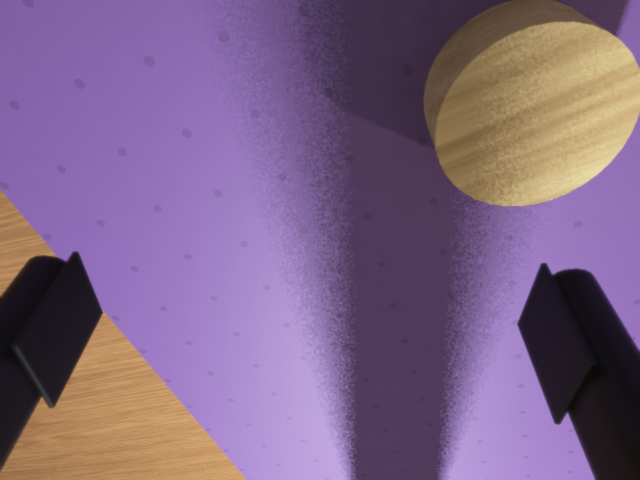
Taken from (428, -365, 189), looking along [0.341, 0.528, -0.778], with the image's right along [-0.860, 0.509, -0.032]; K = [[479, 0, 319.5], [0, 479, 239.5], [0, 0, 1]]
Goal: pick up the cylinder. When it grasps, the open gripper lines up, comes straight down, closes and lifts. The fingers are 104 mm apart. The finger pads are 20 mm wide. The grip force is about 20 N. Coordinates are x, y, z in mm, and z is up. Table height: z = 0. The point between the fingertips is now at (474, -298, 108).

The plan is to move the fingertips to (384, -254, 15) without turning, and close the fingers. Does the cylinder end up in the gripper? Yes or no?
No
